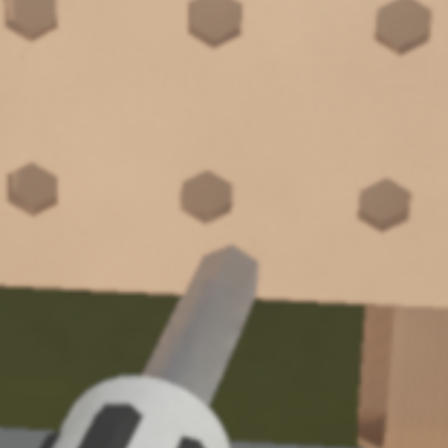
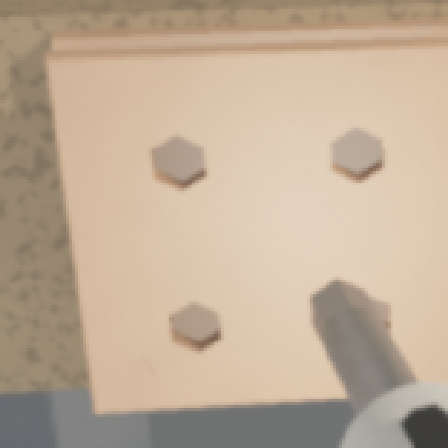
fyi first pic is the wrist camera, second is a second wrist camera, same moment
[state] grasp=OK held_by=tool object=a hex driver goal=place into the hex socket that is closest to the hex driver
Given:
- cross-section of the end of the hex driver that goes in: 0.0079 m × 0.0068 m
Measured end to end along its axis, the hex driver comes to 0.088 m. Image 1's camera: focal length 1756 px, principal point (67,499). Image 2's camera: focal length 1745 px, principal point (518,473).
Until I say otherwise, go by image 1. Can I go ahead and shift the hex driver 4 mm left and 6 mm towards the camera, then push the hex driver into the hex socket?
Not yet. That move goes the wrong way. Tilt the hex driver's tail end 9.6° right and 2.1° towards the camera, pivoting on its leading end. Move the hex driver 4 mm left and 6 mm away from the camera. Then push it straight in.
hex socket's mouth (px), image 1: (206,197)
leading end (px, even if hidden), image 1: (231,271)
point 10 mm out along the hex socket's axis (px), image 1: (203,226)
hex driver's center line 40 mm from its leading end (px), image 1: (151,440)
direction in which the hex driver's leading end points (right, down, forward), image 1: [0.28, -0.54, 0.79]
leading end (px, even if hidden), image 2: (337,305)
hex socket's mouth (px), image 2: (357,155)
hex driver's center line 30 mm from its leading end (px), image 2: (393,408)
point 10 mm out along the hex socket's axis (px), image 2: (360,180)
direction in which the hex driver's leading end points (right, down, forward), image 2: [-0.29, -0.46, 0.84]
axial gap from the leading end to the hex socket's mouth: 37 mm
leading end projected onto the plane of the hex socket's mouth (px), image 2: (327,197)
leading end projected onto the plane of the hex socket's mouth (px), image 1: (241,157)
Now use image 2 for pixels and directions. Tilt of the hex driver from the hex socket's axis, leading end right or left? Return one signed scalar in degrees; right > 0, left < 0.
-9.8
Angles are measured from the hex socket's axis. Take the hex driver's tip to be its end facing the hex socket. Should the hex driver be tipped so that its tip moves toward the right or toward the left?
Its tip should move toward the right.
